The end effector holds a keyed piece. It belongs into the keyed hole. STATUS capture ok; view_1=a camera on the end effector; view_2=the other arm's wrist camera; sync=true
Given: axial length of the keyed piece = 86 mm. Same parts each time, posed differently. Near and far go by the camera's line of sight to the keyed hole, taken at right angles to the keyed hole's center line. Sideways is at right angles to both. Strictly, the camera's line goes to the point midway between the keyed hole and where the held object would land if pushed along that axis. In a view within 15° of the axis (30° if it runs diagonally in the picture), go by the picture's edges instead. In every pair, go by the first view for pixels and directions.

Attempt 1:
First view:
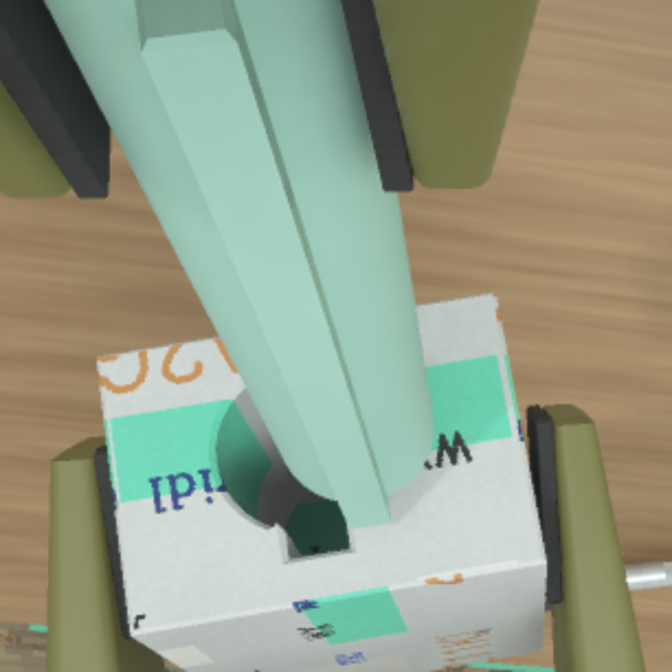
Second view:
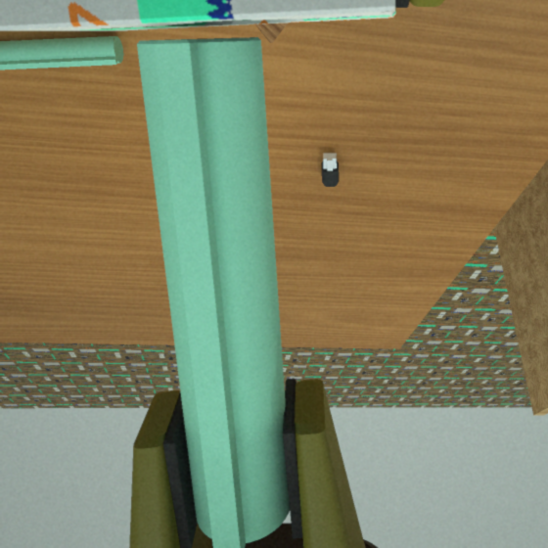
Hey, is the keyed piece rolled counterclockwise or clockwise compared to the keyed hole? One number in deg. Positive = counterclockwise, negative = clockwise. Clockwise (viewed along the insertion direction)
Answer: -1
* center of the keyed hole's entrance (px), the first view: (302, 445)
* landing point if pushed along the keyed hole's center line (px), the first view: (358, 435)
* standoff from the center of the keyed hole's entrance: 2 mm

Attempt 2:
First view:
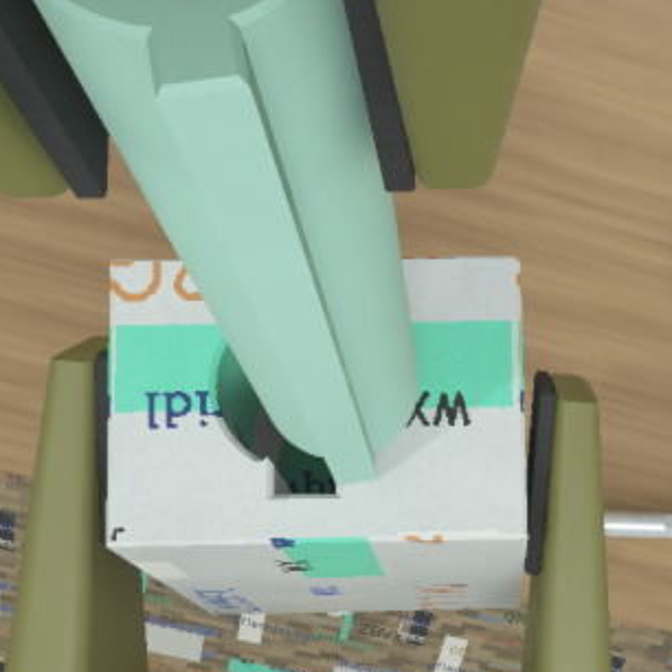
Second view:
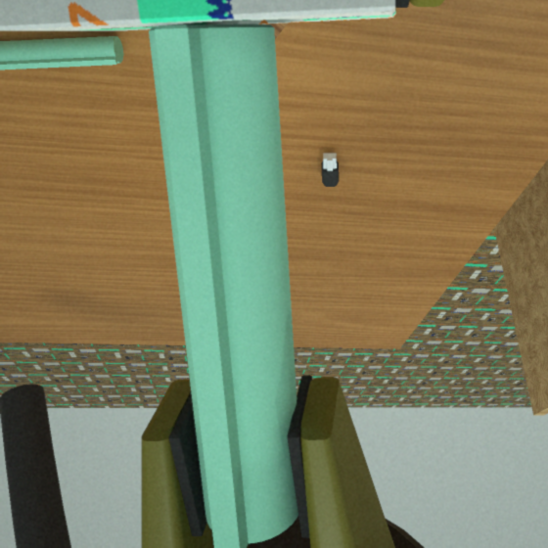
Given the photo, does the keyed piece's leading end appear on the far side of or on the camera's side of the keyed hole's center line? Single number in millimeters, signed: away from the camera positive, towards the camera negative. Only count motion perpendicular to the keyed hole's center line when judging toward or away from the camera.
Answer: -2
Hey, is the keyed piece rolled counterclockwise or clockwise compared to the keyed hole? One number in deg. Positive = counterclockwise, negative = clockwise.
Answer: 9
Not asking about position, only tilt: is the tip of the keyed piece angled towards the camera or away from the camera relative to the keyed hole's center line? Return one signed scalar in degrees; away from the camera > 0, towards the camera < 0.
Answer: 1
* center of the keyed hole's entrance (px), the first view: (303, 382)
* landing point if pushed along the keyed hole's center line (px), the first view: (341, 385)
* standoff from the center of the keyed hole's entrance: 0 mm

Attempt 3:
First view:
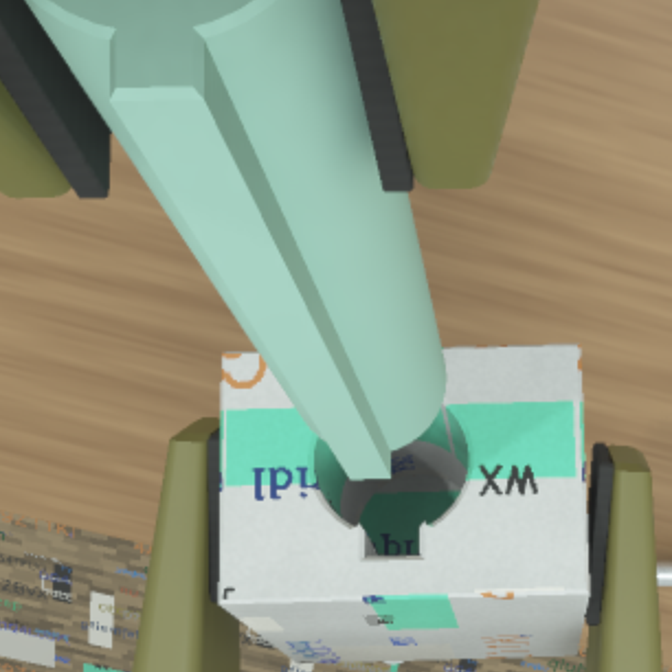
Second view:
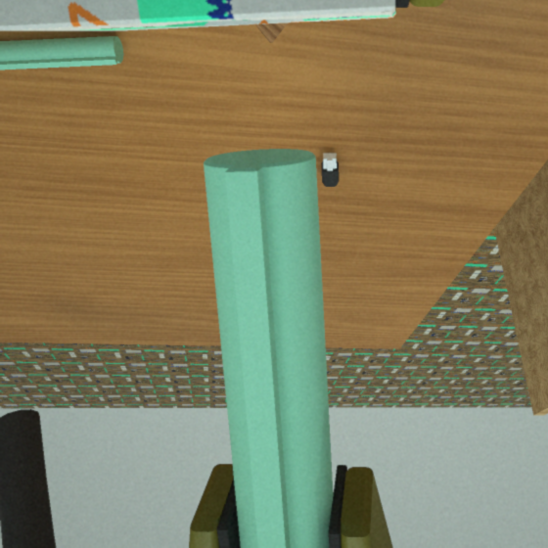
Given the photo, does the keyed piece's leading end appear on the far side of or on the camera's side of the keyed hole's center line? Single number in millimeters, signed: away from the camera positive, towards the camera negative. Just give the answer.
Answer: 3
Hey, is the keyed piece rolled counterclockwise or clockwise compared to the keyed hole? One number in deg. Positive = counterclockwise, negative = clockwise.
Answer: 0
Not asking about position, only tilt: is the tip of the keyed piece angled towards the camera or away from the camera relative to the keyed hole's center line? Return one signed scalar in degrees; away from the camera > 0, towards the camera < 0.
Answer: 3
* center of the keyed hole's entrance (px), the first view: (390, 458)
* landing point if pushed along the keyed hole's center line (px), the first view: (389, 434)
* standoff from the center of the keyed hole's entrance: 21 mm

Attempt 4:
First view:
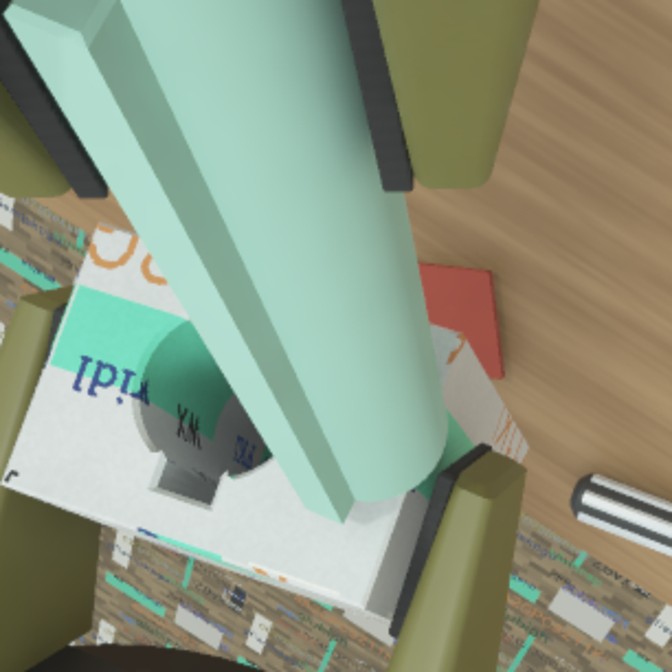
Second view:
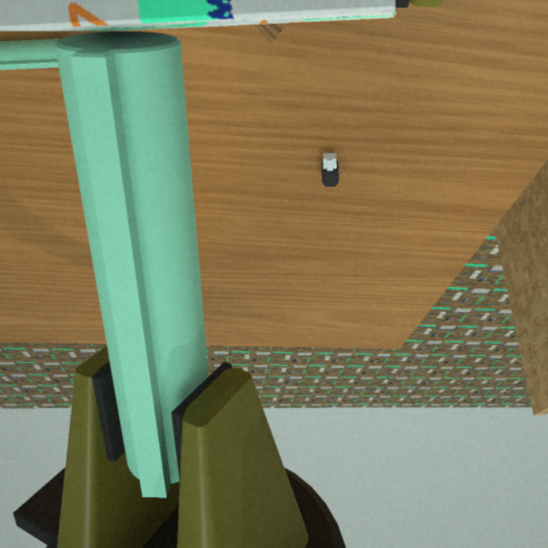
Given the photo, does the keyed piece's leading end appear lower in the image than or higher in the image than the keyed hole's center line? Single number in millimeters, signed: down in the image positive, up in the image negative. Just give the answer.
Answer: 5
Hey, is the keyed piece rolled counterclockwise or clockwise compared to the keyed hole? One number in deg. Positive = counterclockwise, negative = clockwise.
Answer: -5
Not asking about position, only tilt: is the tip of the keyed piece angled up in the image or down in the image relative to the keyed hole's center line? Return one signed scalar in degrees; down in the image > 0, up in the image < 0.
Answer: 6
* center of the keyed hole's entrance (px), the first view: (219, 391)
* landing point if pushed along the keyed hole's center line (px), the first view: (373, 431)
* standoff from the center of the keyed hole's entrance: 2 mm

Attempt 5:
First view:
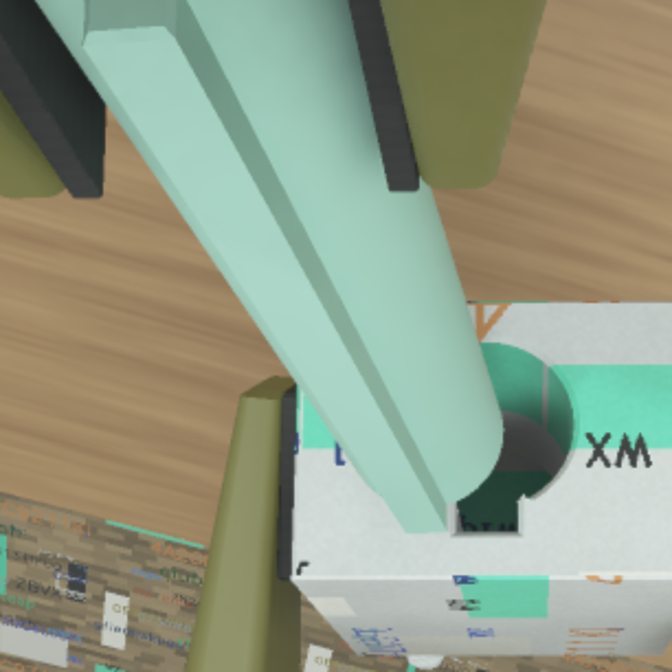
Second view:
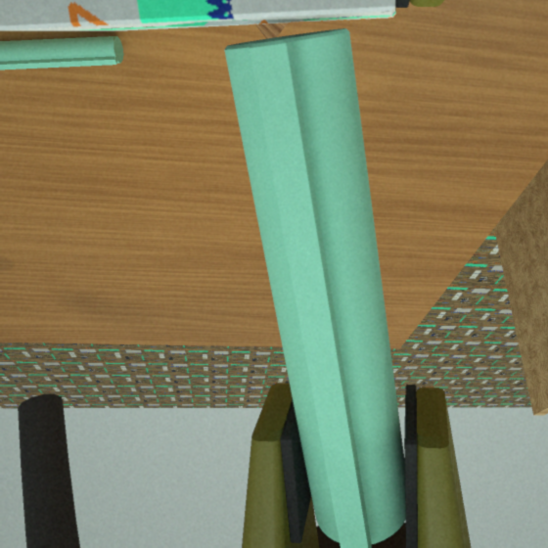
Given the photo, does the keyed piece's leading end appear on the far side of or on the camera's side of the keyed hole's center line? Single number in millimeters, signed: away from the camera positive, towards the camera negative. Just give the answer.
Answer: -1
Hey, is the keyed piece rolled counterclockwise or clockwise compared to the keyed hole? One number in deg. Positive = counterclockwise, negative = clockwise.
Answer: 2
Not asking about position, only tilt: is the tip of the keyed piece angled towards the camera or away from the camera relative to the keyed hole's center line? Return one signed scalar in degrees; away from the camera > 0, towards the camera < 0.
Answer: -3
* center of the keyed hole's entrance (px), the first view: (487, 422)
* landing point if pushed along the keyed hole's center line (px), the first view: (428, 441)
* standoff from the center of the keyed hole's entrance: 2 mm

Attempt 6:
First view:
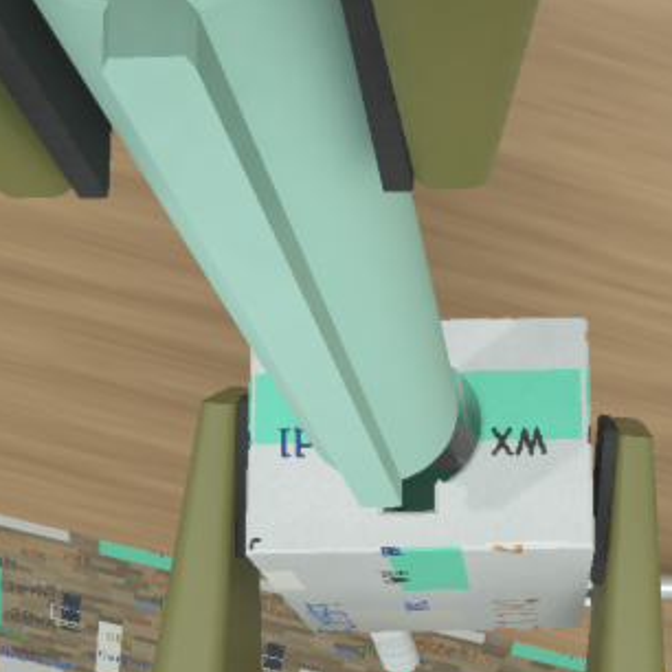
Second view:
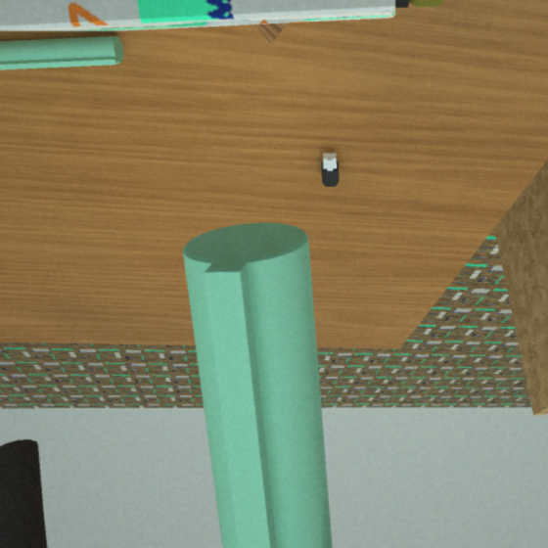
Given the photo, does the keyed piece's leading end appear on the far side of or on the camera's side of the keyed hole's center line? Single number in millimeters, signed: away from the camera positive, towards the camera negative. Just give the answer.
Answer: -10
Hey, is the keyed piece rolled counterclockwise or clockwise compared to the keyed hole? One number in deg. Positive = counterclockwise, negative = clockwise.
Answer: 1
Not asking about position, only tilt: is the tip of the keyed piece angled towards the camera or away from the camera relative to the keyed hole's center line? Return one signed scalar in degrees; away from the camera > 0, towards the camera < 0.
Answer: 2
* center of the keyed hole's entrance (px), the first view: (408, 420)
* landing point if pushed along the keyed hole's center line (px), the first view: (406, 487)
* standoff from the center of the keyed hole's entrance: 30 mm
